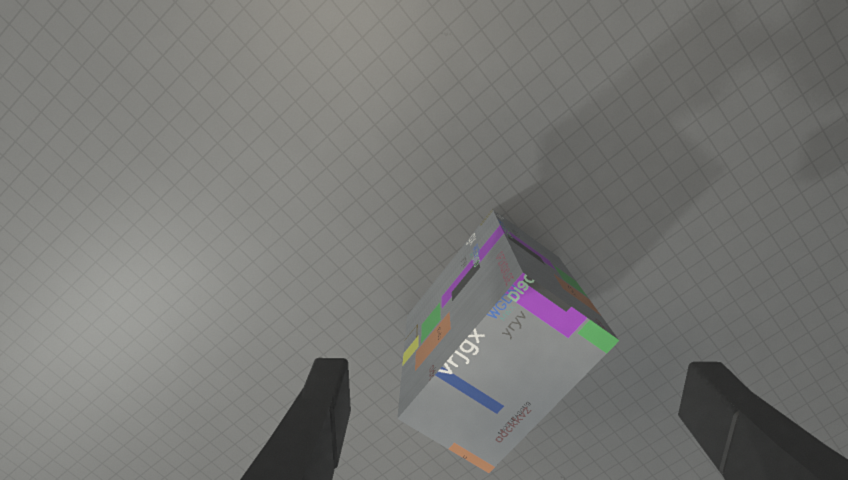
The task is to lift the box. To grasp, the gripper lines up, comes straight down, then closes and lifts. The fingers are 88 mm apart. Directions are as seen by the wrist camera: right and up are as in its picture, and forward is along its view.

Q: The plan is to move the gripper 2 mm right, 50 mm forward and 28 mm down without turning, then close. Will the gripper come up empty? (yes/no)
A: yes
